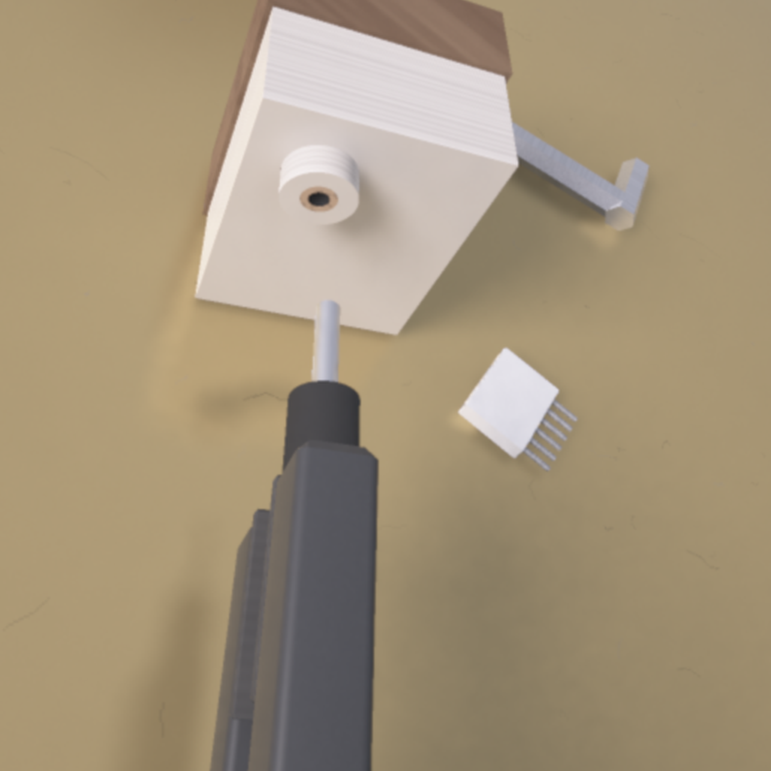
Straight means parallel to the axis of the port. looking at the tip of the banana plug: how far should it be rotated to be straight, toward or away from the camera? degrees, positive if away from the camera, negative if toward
-4°

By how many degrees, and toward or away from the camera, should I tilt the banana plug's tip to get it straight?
4 degrees, toward the camera.

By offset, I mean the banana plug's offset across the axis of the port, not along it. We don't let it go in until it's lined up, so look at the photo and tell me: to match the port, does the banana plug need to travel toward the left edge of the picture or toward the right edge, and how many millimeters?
Toward the left edge, 2 mm

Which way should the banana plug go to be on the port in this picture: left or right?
left

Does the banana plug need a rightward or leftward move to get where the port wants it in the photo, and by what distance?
Leftward, 2 mm

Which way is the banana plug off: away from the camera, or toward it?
toward

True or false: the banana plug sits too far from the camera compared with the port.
False
